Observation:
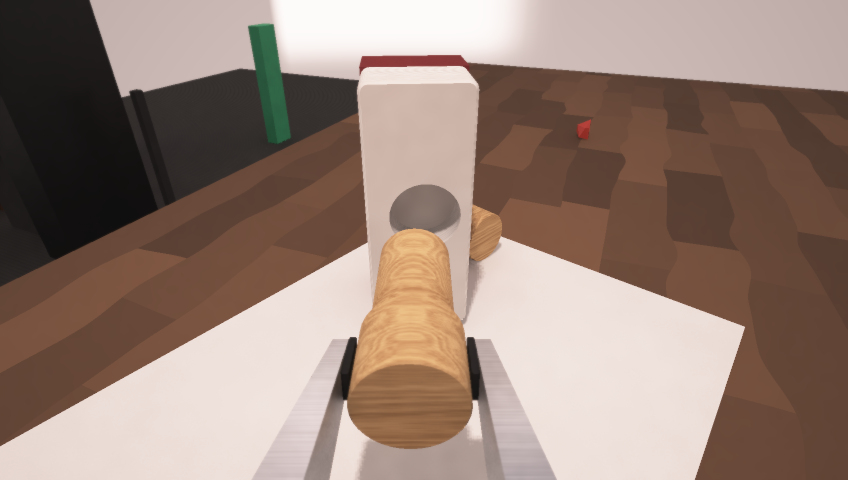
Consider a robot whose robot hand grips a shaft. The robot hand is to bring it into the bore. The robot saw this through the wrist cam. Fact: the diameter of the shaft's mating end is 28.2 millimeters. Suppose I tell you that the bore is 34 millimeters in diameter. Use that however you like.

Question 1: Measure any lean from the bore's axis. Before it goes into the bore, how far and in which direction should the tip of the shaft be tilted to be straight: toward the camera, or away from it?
2° toward the camera
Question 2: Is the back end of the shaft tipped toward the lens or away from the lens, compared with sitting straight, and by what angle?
Toward the lens, 2°
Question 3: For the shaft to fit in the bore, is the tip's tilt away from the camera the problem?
Yes
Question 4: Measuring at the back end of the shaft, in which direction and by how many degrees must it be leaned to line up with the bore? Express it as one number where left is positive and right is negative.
-4°
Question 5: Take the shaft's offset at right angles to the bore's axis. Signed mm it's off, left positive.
7 mm
